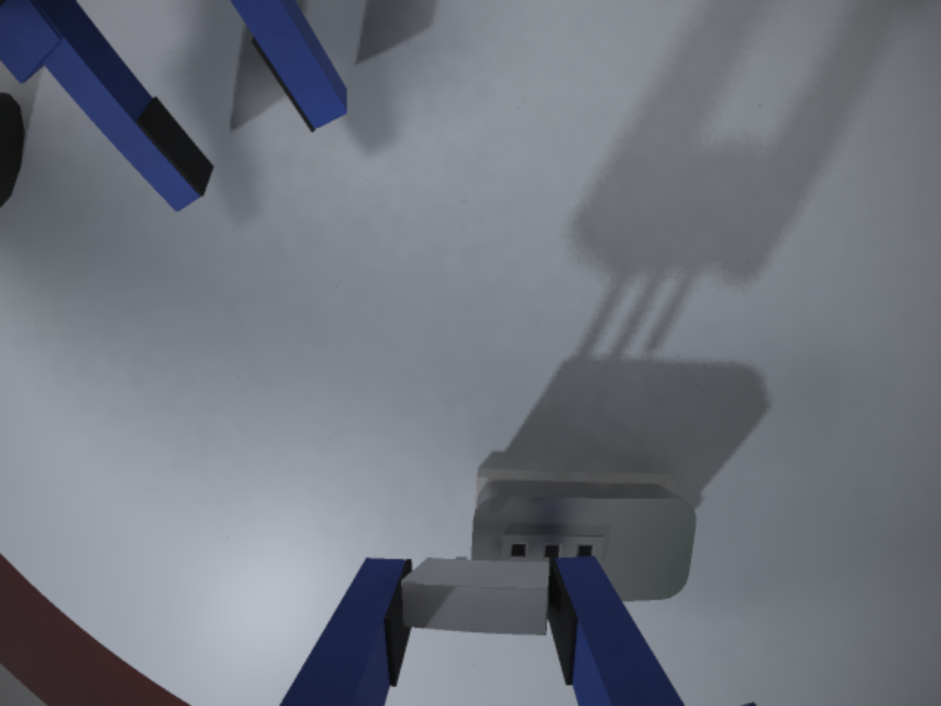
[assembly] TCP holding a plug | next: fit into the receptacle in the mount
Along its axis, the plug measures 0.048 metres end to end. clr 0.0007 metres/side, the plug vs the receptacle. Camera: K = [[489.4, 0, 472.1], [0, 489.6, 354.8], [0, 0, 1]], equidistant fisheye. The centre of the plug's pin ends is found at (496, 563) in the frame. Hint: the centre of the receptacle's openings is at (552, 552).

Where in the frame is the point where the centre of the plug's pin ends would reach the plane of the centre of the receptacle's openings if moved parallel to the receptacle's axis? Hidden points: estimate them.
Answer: (496, 556)
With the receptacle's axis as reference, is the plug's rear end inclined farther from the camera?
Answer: no
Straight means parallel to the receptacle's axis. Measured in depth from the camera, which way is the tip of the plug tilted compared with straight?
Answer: Away from the camera
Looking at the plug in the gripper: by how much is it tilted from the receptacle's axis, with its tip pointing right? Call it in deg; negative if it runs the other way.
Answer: 5.6
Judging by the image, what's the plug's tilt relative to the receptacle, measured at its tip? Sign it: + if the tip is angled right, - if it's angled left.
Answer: 5.6°
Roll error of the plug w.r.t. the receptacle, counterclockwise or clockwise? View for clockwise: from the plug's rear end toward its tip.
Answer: counterclockwise
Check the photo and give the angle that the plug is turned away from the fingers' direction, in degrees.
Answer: 12.3
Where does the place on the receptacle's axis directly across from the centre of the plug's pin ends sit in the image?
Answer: (554, 558)
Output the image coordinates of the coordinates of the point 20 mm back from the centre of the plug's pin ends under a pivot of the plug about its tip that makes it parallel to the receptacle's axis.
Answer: (495, 585)
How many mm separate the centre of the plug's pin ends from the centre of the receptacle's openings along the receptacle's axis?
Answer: 6.3 mm
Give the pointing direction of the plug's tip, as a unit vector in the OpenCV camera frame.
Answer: [0.17, 0.16, 0.97]
